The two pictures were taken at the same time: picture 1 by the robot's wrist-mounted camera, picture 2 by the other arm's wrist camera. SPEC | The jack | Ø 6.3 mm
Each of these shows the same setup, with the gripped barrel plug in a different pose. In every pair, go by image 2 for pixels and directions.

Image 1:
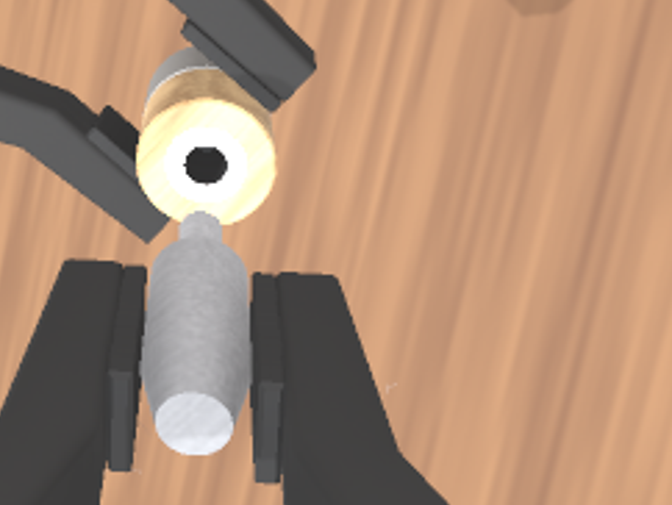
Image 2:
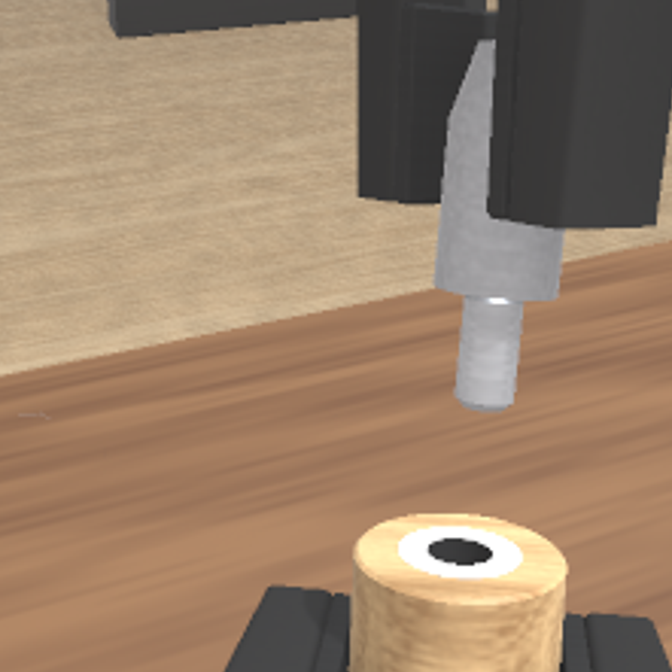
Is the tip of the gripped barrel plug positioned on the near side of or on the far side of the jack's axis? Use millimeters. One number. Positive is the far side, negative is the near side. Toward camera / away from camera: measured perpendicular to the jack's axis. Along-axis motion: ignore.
0.6
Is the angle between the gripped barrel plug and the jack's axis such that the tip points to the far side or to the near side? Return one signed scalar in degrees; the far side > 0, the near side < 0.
-1.8

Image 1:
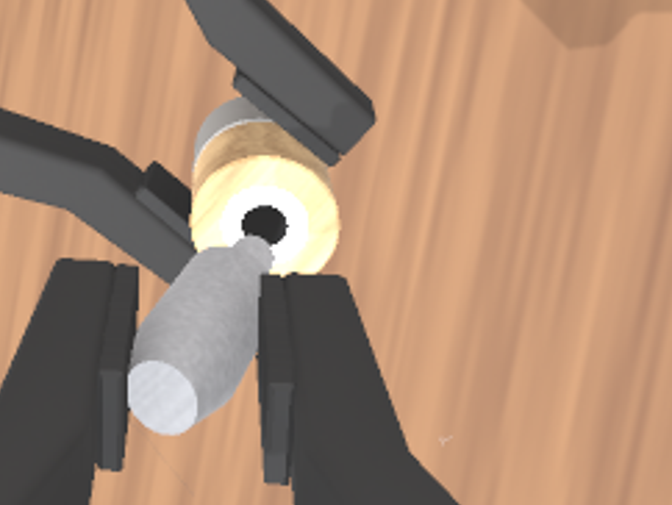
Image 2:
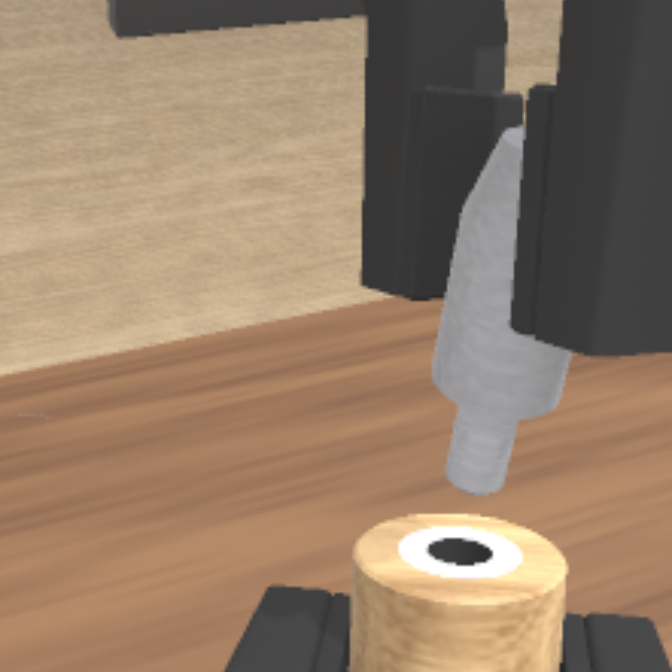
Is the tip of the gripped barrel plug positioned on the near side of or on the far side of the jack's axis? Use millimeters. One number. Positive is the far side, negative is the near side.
-1.3
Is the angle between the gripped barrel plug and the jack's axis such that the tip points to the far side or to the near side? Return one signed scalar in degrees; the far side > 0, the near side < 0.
16.9

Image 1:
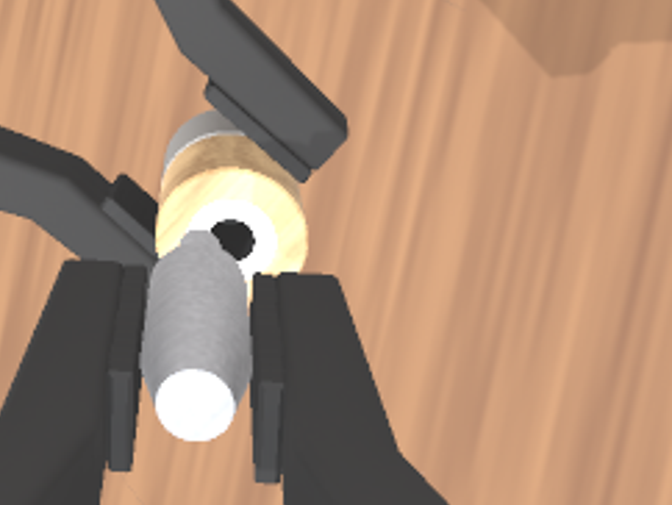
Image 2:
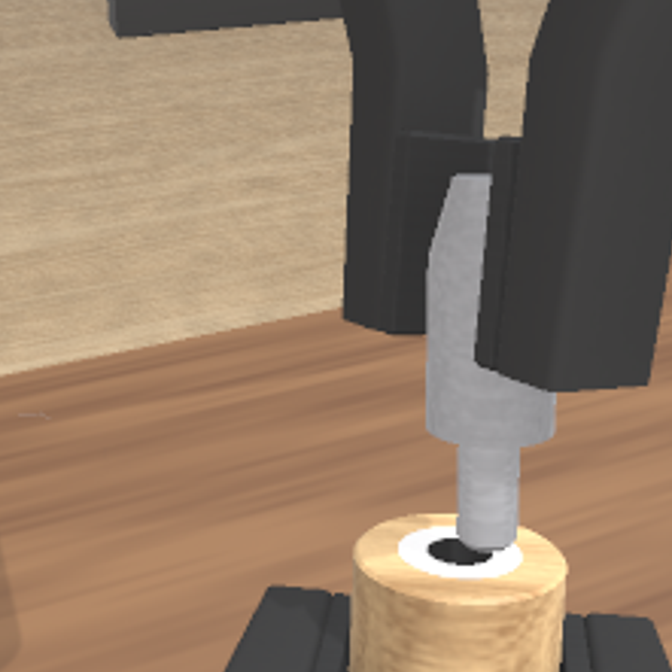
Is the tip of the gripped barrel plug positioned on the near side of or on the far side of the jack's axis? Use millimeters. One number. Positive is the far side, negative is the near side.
-3.3
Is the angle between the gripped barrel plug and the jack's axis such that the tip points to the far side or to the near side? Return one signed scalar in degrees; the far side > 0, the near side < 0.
1.4

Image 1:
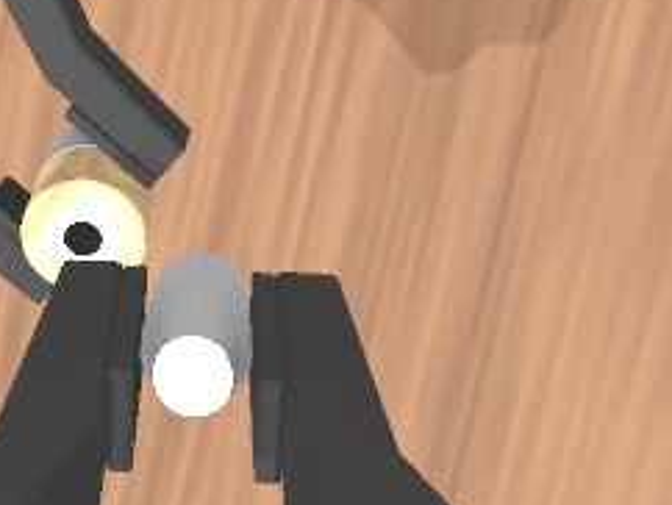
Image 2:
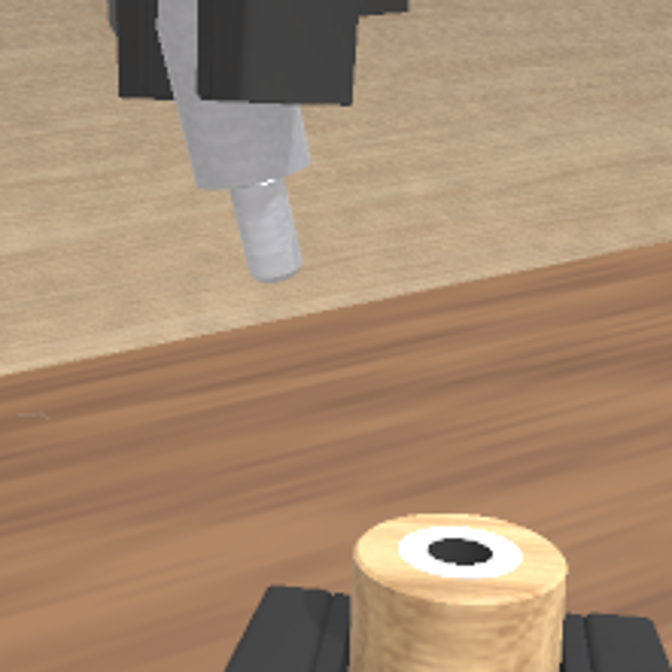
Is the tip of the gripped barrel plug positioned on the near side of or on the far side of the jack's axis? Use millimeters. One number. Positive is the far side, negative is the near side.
10.3
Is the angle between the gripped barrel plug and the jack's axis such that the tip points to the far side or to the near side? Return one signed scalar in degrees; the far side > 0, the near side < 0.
10.5
